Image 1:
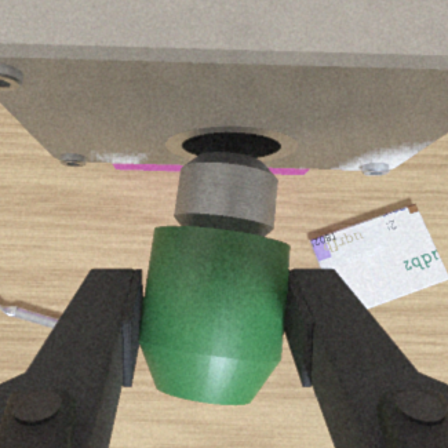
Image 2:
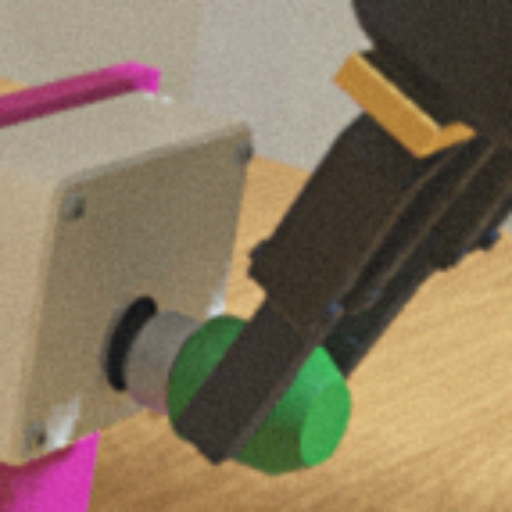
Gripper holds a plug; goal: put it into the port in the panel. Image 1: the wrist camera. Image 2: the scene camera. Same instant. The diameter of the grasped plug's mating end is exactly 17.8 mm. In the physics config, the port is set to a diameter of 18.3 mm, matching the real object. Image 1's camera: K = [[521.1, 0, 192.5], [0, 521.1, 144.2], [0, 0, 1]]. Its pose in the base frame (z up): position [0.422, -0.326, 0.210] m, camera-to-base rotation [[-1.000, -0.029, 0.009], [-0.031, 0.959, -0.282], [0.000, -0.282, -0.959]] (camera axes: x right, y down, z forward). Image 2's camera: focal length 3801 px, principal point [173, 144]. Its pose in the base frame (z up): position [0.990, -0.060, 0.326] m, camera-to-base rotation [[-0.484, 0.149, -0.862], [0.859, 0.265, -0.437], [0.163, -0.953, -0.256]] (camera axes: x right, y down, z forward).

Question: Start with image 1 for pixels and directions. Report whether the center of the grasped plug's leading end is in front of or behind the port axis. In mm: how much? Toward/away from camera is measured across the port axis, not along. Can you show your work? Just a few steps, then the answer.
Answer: Image 1: leading end at [230, 161], port at [231, 146]
Image 2: leading end at [144, 353], port at [132, 343]
Let g be the gap along the axis, d the offset away from image 1's camera, and s the offset to the right in image 1
s ≈ -0.1 mm
In image 1 it looks 2.7 mm out along the axis: 0.96 g + 0.28 d = 2.7
In image 2 it looks 0.9 mm across the axis (down is positive): 0.92 d - 0.4 s = 0.9
Solving: g = 2.5 mm, d = 0.9 mm
So: Behind, 0.9 mm
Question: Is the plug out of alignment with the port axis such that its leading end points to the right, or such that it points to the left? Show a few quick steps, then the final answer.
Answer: Leading end at [230, 161]
30 mm back along its center line: [210, 334]
If it were straight, that would be at [228, 335]
The difference has a component of 18.4 px to the left
At about 5.99 px/mm, that's 18.4 / 5.99 = 3.1 mm
Its back end leans asin(3.1 / 30) = 6° that way, so its leading end points to the right
So: Right
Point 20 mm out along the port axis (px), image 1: [229, 258]
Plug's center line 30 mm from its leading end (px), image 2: [282, 406]
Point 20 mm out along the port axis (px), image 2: [230, 376]
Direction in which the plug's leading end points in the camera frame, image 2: [-0.80, -0.28, 0.52]
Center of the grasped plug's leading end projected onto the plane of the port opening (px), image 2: [131, 348]
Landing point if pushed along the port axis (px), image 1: [230, 148]
